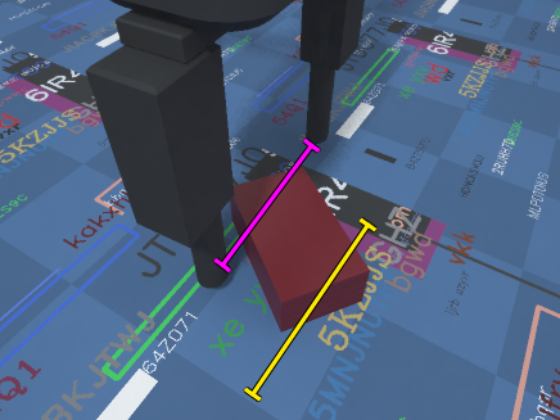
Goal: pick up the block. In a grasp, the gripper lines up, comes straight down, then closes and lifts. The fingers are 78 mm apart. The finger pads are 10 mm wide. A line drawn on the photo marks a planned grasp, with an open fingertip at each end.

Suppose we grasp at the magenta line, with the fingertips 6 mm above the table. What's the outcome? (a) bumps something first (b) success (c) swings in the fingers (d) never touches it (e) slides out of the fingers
e
